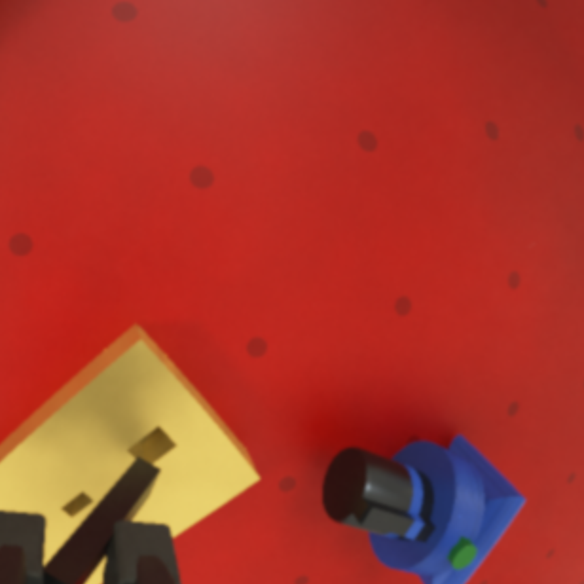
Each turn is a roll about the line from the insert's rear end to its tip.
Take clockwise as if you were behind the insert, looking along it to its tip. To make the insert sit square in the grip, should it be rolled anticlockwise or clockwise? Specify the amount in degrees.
Anticlockwise, 7°
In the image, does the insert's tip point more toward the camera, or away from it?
Away
